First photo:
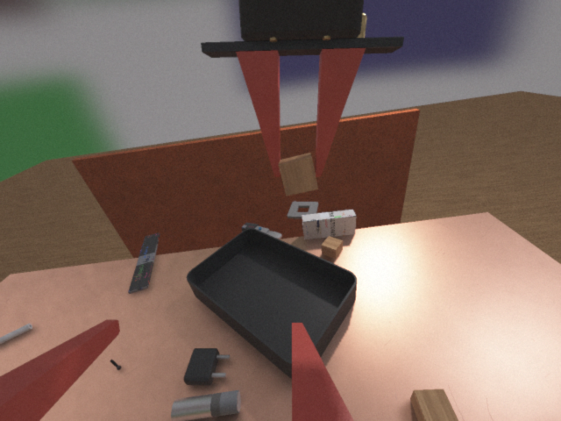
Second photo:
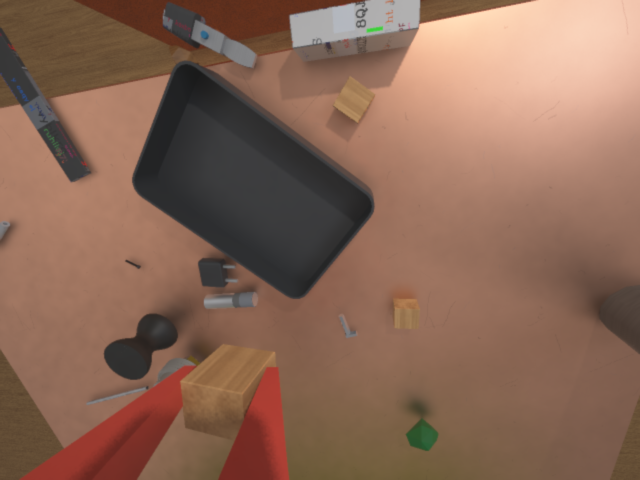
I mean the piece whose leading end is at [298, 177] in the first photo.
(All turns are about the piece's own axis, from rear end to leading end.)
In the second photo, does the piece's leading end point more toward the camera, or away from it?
away
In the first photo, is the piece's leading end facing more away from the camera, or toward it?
toward
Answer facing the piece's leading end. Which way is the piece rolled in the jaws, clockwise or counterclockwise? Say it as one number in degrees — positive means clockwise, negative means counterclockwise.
-13.3
